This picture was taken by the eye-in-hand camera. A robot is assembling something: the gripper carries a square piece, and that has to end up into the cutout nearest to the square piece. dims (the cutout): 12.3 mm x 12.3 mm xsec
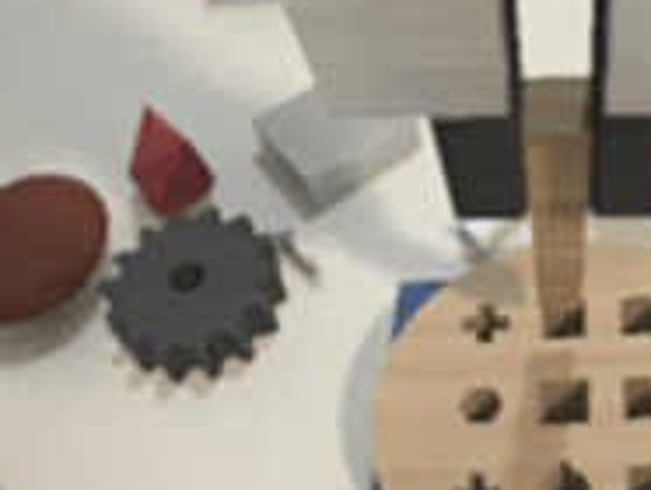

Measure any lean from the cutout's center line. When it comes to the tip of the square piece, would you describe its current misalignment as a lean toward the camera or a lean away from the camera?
Away

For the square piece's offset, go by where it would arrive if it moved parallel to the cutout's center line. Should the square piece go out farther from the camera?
Yes

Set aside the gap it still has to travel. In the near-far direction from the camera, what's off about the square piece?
It's too near the camera.

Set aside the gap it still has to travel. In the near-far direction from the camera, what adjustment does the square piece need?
Move it farther from the camera.

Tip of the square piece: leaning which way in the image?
Left

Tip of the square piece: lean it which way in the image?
Right
